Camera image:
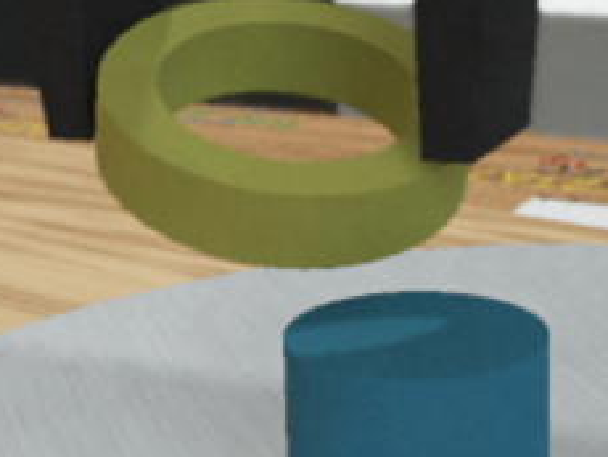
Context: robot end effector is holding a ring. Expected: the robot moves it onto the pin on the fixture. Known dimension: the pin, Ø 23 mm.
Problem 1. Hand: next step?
Swing the ring's upper end 7.5 degrees left and 19.8 degrees farther from the camera, pivoting on its leading end. Move the ring 11.5 mm right and 12.5 mm closer to the camera. Then guide it straight on.
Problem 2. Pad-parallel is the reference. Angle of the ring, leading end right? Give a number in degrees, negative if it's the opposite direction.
-16.8
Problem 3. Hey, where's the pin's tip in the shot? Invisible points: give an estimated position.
[415, 331]
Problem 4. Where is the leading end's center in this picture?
[282, 159]
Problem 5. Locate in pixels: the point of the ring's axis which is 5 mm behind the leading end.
[287, 113]
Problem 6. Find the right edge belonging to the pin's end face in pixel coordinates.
[548, 328]
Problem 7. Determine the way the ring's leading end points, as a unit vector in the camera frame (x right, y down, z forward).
[-0.10, 0.85, 0.51]
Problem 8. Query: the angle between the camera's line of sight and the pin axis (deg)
70.7
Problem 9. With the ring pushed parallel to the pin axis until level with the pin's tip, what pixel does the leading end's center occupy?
[286, 290]
